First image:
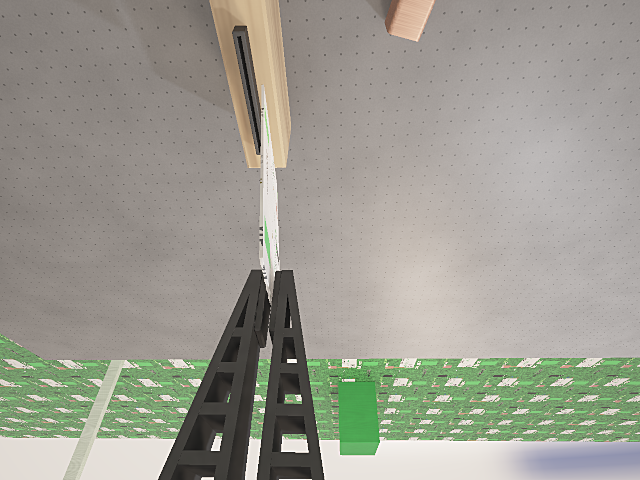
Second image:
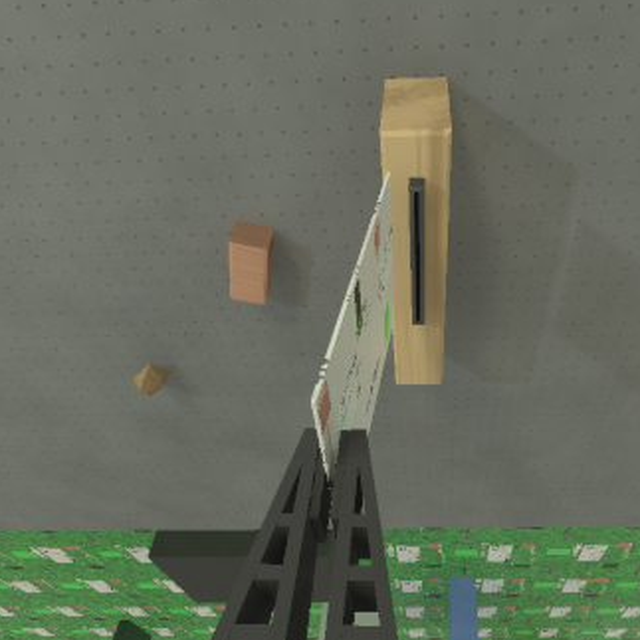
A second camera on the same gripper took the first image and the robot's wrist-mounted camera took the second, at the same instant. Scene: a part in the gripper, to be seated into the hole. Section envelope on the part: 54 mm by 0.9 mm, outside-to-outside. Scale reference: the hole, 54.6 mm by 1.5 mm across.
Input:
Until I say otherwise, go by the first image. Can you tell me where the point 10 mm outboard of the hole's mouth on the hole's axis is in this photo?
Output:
[247, 113]

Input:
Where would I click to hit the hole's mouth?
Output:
[251, 102]

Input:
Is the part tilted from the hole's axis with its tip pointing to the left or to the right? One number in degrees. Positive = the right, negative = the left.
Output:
-7

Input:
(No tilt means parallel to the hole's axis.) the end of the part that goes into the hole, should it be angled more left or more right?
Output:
right

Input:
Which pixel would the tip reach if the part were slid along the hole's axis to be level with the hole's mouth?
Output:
[272, 127]

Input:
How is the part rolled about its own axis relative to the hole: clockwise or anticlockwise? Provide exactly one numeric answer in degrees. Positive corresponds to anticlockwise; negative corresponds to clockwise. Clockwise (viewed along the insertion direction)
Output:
-1

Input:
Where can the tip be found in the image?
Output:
[270, 141]

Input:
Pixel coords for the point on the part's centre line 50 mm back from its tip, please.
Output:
[271, 222]

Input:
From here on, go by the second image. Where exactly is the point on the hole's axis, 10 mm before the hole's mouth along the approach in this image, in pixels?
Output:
[417, 282]

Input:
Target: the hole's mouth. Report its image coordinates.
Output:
[417, 265]

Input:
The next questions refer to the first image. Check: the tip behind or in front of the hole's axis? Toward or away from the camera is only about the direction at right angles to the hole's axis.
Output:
Behind

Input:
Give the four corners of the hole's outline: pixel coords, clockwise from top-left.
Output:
[237, 38], [241, 38], [261, 151], [258, 151]

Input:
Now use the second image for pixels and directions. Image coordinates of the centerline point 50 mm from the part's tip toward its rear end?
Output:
[362, 364]

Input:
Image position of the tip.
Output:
[391, 254]

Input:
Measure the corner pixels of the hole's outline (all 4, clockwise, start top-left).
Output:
[414, 195], [419, 195], [420, 321], [416, 321]

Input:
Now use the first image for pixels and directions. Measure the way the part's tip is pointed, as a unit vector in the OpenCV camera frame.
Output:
[-0.10, -0.78, 0.62]

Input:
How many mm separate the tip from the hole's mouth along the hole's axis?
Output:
11.8 mm

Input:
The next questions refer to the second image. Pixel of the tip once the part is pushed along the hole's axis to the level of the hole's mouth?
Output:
[392, 233]
